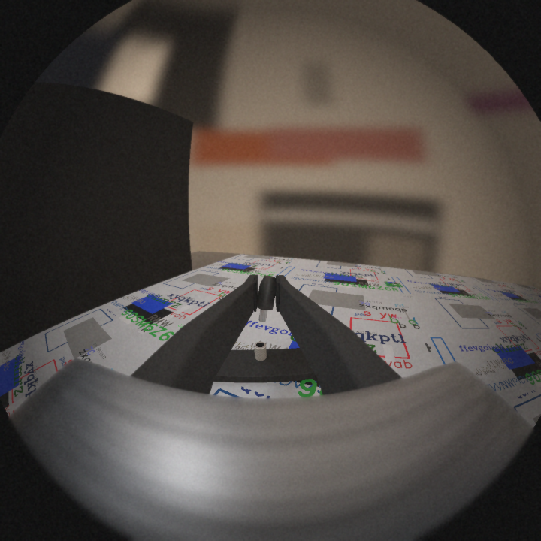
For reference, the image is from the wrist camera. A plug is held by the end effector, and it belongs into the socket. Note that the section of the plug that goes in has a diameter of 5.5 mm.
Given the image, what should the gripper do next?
Tilt the plug's tail end 10.6 degrees left and 8.9 degrees closer to the camera, pivoting on its tip. Shift the plug 2.0 mm left and 8.3 mm closer to the camera. Then push it straight in.
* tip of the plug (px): (262, 321)
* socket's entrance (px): (260, 344)
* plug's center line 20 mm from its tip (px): (266, 295)
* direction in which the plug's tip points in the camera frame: [-0.17, 0.98, 0.09]
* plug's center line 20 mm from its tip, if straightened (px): (261, 296)
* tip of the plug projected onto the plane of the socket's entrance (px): (262, 338)
